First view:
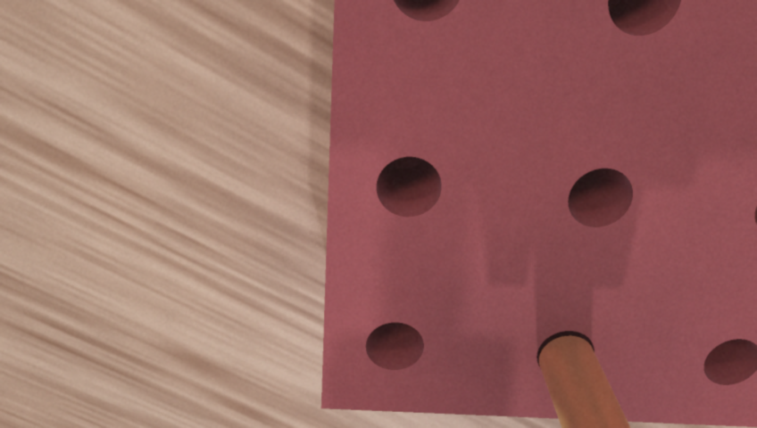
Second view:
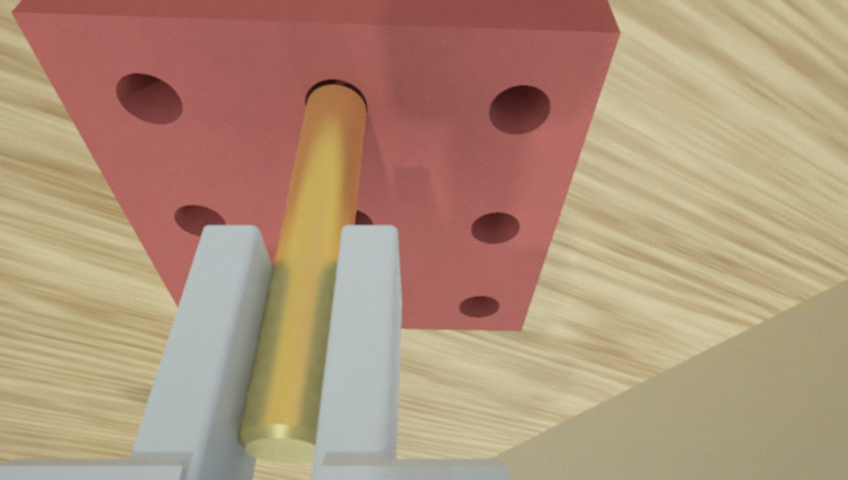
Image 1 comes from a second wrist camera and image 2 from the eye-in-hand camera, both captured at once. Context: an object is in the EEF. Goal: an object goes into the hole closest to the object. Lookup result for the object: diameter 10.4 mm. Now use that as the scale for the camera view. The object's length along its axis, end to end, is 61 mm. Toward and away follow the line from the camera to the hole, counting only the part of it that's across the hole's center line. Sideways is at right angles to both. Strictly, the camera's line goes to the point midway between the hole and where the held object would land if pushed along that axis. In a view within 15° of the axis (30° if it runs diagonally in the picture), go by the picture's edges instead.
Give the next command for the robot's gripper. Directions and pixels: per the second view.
It's lined up and straight, so slide it straight in.
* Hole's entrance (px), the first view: (565, 354)
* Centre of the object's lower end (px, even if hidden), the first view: (564, 355)
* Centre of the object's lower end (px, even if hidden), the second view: (337, 105)
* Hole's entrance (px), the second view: (336, 105)
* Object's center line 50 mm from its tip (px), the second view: (297, 359)
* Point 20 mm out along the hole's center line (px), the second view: (323, 185)
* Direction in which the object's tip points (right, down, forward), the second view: [0.00, -0.78, 0.63]
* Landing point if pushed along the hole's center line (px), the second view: (337, 105)
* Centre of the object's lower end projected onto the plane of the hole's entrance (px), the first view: (564, 354)

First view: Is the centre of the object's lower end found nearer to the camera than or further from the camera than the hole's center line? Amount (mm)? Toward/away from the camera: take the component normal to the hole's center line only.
0 mm
